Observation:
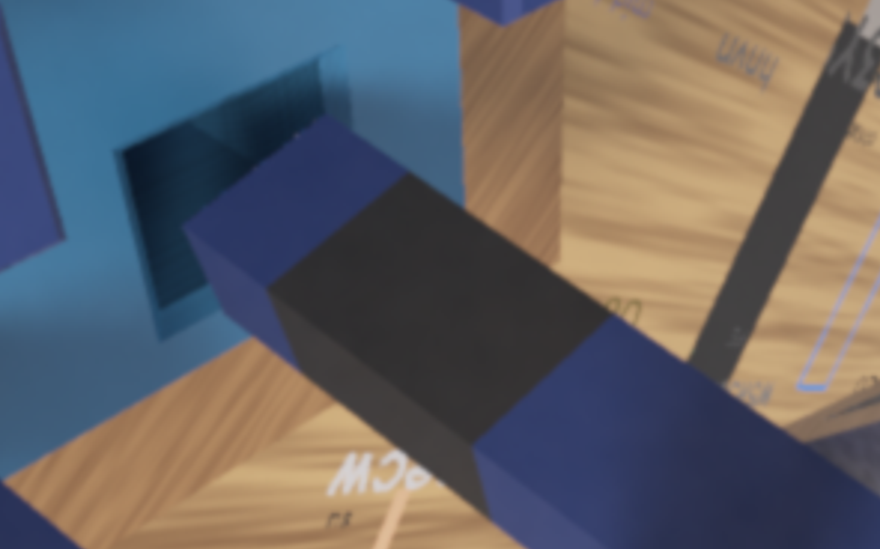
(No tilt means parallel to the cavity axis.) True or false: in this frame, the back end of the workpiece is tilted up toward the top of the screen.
False
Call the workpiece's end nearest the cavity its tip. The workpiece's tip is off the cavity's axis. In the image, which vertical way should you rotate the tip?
Down
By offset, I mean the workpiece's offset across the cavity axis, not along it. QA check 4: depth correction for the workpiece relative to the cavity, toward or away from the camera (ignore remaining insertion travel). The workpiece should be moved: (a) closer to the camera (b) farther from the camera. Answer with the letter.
b
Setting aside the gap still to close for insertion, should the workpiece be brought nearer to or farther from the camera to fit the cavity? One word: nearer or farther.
farther
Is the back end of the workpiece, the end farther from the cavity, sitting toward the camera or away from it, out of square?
Away from it
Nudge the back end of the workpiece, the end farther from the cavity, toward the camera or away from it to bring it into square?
Toward the camera
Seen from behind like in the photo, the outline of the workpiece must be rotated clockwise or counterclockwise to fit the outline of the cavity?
clockwise
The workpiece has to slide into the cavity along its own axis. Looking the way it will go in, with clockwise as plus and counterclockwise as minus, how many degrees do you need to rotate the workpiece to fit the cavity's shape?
+14.0°
